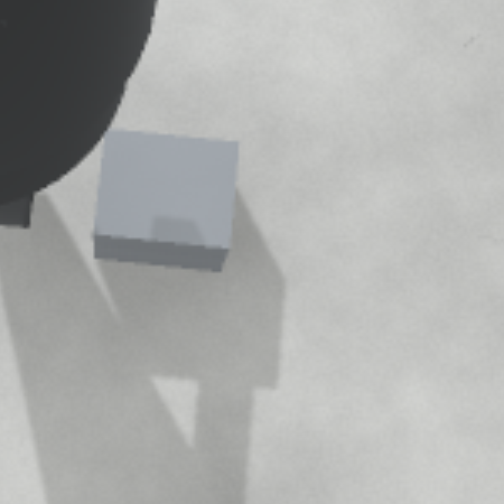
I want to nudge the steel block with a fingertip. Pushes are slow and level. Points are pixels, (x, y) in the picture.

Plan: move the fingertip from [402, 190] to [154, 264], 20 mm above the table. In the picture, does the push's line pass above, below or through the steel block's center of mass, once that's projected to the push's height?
Below it

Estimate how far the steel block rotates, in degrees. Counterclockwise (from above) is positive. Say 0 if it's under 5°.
-29
